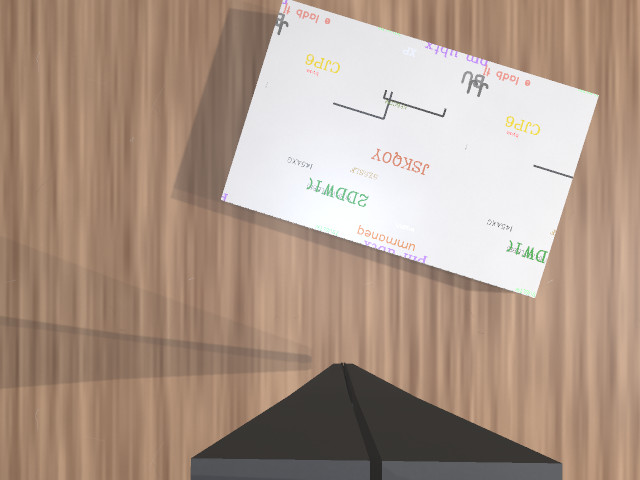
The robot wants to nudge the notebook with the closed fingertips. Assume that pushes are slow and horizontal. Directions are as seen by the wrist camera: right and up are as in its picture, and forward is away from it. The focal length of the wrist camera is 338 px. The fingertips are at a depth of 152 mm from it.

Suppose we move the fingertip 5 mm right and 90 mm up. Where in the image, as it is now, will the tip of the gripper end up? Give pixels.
(353, 168)

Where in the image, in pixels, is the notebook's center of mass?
(405, 151)

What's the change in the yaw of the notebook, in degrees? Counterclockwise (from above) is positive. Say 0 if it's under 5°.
-16

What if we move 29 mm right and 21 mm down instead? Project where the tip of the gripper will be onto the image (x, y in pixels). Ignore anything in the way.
(407, 416)

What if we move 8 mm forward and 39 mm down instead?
(341, 447)
